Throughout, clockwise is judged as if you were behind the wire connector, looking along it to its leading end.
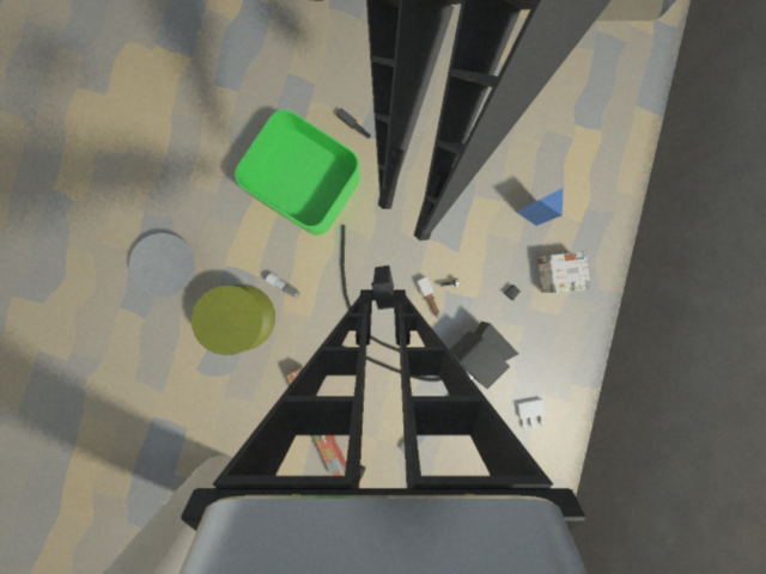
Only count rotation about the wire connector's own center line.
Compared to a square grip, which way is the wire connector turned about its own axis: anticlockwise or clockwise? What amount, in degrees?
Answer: 11° anticlockwise

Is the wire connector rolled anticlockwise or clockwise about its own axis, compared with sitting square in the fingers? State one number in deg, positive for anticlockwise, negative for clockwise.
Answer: 11
